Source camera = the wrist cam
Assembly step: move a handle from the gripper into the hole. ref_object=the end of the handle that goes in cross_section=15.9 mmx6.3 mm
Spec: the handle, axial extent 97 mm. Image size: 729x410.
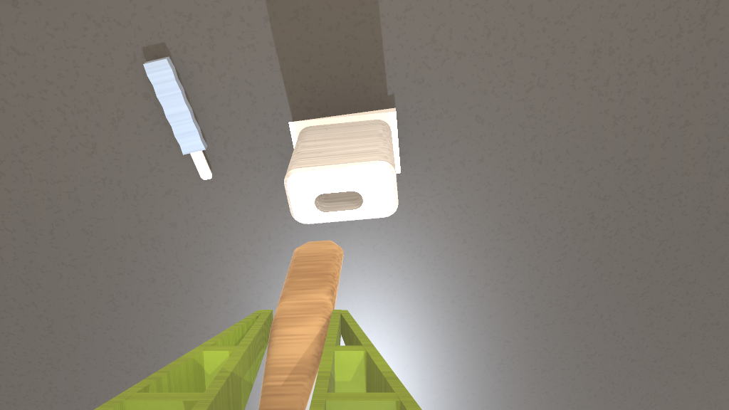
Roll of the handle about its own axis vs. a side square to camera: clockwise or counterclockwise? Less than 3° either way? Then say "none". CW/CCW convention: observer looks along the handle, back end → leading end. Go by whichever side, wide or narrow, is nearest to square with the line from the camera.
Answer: counterclockwise

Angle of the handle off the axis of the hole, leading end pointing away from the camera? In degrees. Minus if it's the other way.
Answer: -2

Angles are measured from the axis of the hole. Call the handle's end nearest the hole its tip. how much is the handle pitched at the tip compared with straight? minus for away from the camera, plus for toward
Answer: +2°

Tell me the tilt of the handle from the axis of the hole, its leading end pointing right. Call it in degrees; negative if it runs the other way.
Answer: 3

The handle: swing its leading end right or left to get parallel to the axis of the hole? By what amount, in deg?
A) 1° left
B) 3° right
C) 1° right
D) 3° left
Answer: D

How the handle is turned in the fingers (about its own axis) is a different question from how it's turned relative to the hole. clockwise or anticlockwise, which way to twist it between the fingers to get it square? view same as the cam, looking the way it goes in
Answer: clockwise

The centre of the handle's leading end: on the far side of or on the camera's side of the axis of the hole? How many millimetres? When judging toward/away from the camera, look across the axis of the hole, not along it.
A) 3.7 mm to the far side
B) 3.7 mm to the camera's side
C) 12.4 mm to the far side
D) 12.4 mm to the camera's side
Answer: A

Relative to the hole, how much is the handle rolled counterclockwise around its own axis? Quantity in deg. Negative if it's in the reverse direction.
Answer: 1

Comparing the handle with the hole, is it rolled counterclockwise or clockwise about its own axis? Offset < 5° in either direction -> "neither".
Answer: neither

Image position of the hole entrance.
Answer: (338, 201)

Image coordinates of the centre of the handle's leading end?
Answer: (320, 245)

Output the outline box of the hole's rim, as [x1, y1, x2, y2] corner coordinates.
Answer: [314, 191, 363, 212]

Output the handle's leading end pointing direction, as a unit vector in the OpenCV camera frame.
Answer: [0.06, -0.55, 0.83]

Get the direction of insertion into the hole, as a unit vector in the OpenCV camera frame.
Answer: [0.00, -0.52, 0.85]

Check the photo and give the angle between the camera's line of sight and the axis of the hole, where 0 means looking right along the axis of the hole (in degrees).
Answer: 31°

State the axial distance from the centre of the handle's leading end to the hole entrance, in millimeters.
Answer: 22.3 mm

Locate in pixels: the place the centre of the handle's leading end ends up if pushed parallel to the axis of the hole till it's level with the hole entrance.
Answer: (325, 208)

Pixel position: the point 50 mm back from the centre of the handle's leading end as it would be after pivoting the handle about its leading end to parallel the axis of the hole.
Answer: (301, 374)
